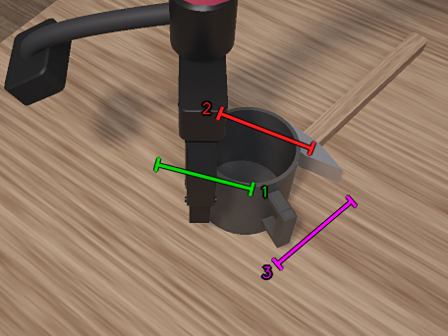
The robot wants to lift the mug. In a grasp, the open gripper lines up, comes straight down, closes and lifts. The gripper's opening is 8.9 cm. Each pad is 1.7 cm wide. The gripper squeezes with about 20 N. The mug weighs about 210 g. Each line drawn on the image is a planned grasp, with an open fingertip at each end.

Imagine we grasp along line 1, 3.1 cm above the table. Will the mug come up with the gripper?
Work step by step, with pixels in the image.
Open fingertips: [157, 164] and [251, 189]
Way in: clear.
The fingers overlap it by 4.9 cm from their tips.
Width at the pads: 0.7 cm
Once gripped, the pads press on it about 5° from head-on.
Weight: about 210 g
Center of mass: [248, 181], 4.3 cm horizontally from the middle of where it's gripped
The pads can hold that.
Answer: Yes
